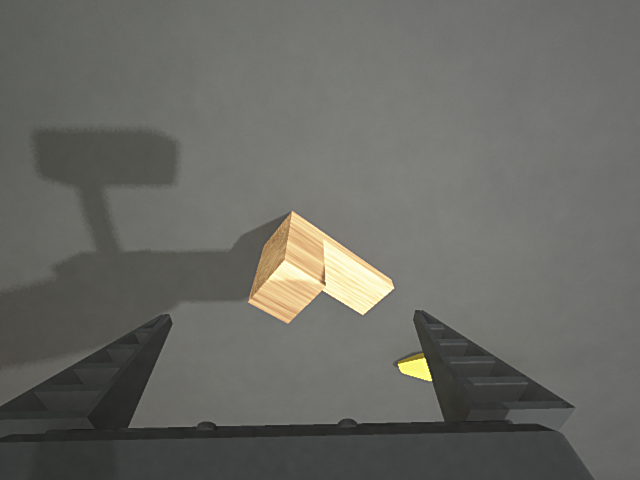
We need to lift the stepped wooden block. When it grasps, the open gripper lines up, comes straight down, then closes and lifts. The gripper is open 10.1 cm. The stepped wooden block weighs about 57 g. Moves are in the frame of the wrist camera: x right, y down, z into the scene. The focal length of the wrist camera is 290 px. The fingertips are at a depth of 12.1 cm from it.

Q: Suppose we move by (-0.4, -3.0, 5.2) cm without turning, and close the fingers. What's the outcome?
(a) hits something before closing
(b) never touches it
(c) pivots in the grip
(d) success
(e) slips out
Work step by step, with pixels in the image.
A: Open fingertips: (209, 244) and (378, 242)
Their height above the table: 4.2 cm
Way in: clear.
The fingers overlap it by 2.1 cm from their tips.
They meet a corner or a slope.
That's too steep for friction to hold.
Answer: e

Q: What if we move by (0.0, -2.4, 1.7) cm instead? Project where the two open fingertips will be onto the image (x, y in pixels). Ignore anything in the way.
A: (189, 258) and (402, 255)

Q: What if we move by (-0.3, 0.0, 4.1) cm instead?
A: (204, 298) and (385, 296)

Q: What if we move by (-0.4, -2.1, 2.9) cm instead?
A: (191, 262) and (387, 260)

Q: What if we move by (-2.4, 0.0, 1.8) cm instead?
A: (140, 308) and (352, 305)

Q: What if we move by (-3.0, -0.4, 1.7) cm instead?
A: (125, 300) and (338, 297)

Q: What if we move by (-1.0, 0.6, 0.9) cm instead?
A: (158, 327) and (384, 323)

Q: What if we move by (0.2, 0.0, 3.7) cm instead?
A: (209, 300) and (395, 297)

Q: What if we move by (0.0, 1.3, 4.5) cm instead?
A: (211, 320) and (388, 317)
